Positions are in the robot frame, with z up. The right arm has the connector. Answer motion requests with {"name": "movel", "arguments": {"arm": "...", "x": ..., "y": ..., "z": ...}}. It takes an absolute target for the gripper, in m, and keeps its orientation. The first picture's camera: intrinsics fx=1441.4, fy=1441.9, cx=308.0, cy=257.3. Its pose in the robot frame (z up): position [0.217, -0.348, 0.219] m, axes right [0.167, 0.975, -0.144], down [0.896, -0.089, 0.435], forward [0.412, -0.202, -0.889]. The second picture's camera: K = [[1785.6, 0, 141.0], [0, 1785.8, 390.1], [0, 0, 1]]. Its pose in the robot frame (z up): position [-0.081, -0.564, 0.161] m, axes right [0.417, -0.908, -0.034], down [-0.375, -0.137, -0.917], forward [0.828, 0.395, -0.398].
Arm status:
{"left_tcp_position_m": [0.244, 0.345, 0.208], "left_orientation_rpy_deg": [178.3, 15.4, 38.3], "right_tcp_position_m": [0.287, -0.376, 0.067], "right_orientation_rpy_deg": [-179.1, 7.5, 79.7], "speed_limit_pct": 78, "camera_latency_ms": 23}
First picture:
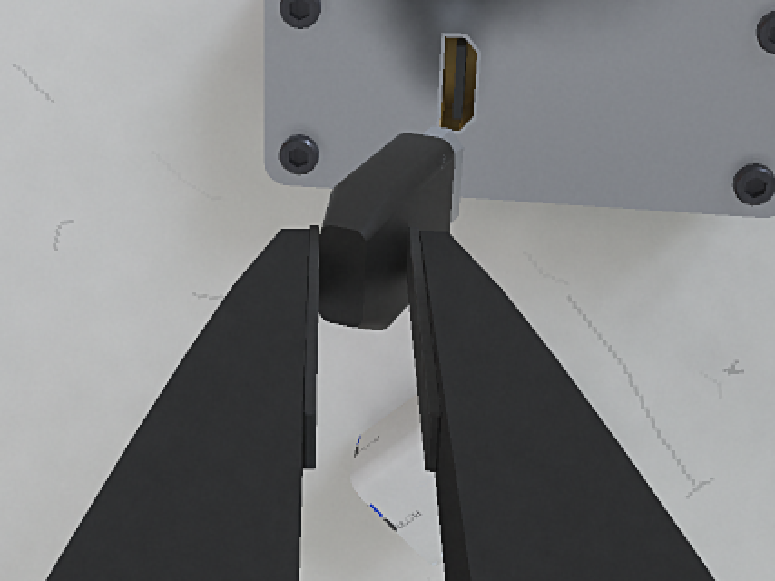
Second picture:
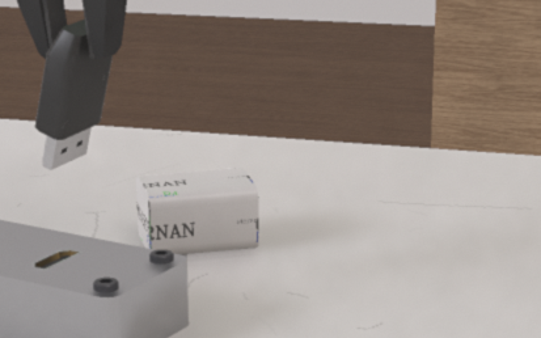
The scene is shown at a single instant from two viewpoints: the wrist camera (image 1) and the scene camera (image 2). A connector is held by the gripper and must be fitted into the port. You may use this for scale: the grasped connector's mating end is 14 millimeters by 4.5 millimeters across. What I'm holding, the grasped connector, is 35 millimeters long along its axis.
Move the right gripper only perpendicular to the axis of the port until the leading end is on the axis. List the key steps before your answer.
Now at [0.287, -0.376, 0.067]
Move by [-0.005, 0.001, 0.000]
x: 0.287 - 0.005 = 0.282
y: -0.376 + 0.001 = -0.375
z: 0.067 + 0.000 = 0.067
Answer: {"name": "movel", "arguments": {"arm": "right", "x": 0.282, "y": -0.375, "z": 0.067}}

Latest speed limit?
78%

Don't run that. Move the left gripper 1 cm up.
{"name": "movel", "arguments": {"arm": "left", "x": 0.244, "y": 0.345, "z": 0.218}}
